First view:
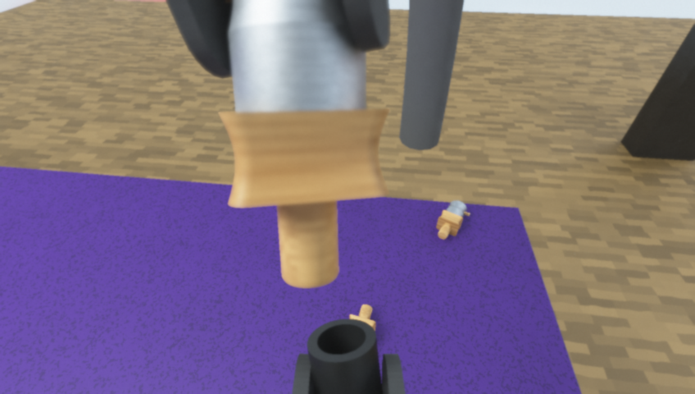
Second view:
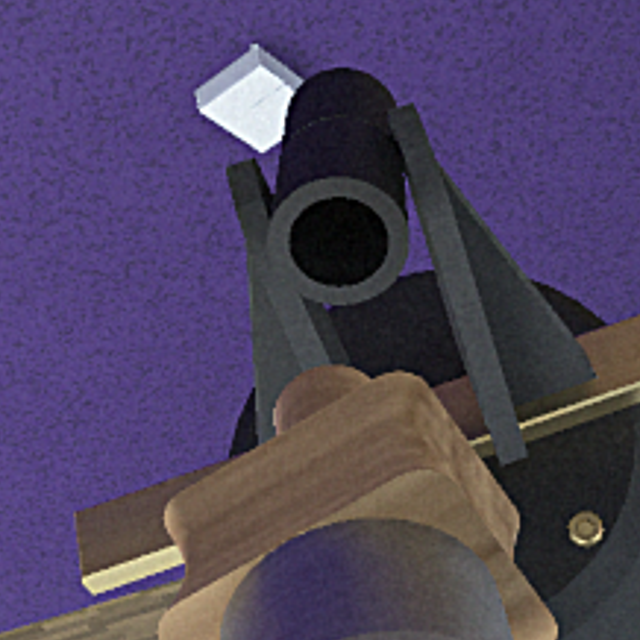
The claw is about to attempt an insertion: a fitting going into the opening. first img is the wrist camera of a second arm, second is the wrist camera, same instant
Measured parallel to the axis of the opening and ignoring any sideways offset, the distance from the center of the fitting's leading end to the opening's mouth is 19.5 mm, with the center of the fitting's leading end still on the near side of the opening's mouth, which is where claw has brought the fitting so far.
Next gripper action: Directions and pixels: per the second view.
Swing the fitting's rear end 6 degrees left, pivoting on its tip. Move the fitting 8.5 mm closer to the camera. Then guide it straight in.
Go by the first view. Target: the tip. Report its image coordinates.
(310,274)
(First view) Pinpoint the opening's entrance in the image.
(341,338)
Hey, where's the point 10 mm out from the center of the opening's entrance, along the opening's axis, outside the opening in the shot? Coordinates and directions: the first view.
(335,297)
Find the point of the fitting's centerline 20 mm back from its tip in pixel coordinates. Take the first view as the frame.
(305,170)
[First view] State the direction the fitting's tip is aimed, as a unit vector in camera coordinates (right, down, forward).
[0.02, 0.97, 0.24]
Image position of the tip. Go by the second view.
(329,409)
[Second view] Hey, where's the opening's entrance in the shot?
(338,242)
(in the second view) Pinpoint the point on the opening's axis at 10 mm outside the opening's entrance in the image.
(337,286)
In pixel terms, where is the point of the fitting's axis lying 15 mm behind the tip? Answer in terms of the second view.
(344,506)
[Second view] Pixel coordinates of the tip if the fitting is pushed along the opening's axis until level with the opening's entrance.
(333,310)
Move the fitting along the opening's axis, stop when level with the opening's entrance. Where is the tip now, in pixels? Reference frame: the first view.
(324,363)
